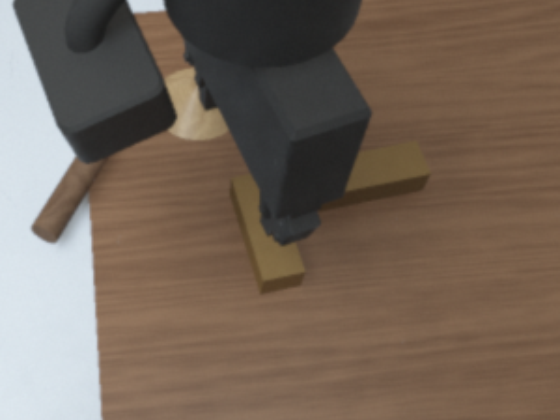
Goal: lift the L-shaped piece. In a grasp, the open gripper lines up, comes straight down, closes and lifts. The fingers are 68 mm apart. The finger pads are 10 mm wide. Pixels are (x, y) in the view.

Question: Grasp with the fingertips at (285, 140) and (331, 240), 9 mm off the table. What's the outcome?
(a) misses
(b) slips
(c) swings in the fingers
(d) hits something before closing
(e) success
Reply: e
